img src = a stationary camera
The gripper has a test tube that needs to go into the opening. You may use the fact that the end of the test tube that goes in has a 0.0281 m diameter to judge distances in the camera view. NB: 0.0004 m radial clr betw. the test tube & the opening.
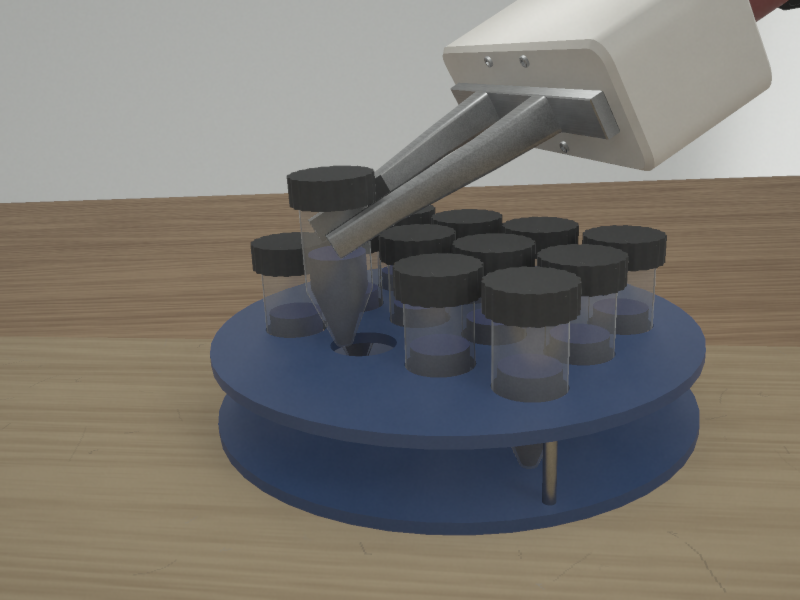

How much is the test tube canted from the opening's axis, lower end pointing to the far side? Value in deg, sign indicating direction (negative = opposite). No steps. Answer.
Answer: 1
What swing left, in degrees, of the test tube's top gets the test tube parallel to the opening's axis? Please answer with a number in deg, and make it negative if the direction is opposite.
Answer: -1
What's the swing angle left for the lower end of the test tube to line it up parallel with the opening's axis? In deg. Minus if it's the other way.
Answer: 1
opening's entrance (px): (363, 343)
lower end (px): (344, 343)
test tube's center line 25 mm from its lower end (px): (339, 288)
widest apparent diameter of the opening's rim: 66 px
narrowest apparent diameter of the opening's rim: 24 px
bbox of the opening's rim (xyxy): [330, 332, 396, 356]
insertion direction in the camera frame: [0.04, 0.95, 0.30]
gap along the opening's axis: 1 mm
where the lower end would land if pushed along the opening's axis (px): (344, 345)
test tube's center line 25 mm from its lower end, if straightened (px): (340, 288)
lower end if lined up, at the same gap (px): (363, 341)
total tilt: 2°
